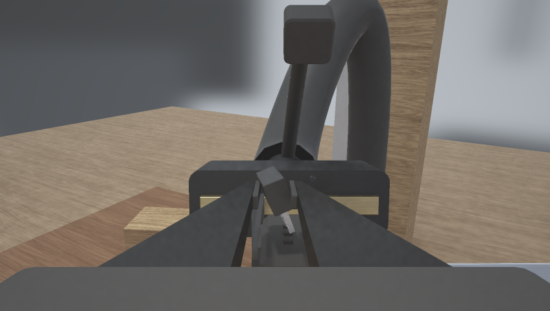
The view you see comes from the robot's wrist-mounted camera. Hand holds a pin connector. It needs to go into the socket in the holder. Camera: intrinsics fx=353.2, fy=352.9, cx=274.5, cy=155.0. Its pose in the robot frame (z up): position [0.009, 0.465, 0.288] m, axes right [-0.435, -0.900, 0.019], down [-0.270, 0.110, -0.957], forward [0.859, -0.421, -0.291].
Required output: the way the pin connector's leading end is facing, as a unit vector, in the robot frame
[-0.22, -0.30, -0.93]

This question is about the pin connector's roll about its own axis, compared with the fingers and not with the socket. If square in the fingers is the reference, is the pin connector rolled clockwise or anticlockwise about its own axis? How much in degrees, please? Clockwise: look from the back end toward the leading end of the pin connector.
10° anticlockwise

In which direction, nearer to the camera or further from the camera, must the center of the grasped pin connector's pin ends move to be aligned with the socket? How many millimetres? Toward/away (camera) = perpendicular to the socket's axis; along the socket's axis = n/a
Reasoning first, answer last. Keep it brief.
Leading end at (288,224), socket at (288,233)
Gap along the axis ≈ 4.1 mm
Pushed straight in, it lands at (288,233)
Its miss has a component of 0.4 px further from the camera
Scale that way ≈ 0.96 px/mm
Offset = 0.4 / 0.96 = 0.4 mm
Final answer: 0.4 mm nearer

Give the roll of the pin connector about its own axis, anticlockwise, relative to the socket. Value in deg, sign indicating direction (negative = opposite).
10

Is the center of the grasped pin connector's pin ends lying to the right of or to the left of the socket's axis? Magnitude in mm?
0.0 mm

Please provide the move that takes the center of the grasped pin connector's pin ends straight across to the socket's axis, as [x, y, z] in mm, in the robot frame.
[-0.4, 0.2, 0.0]

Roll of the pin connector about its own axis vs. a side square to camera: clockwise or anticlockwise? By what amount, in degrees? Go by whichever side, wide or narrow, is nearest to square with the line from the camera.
3° anticlockwise

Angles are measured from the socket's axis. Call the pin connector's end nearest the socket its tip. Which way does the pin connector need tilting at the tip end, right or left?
Left
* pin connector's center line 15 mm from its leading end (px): (276,194)
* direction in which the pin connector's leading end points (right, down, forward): [0.35, 0.91, 0.21]
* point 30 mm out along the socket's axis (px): (288,167)
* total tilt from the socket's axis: 20°
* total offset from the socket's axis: 0.4 mm
